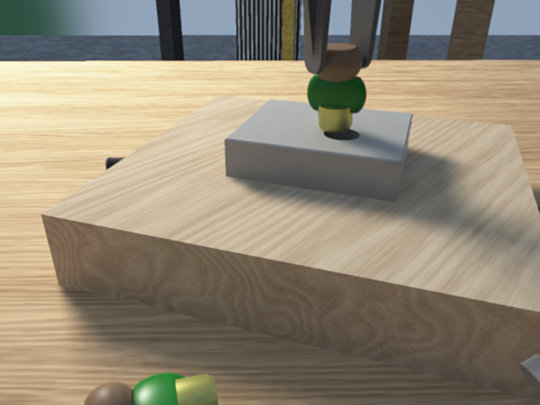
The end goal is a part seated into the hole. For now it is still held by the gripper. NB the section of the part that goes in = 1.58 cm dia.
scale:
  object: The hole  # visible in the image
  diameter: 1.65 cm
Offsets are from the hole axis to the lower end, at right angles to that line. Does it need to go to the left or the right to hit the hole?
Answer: right
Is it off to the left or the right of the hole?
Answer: left
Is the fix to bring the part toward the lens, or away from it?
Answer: Toward the lens, 4 mm.
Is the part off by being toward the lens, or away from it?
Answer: Away from the lens, 4 mm.
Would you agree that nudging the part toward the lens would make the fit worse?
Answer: No
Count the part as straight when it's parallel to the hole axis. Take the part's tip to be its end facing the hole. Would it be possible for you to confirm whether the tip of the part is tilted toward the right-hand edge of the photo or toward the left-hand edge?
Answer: It is tilted toward the right-hand edge.
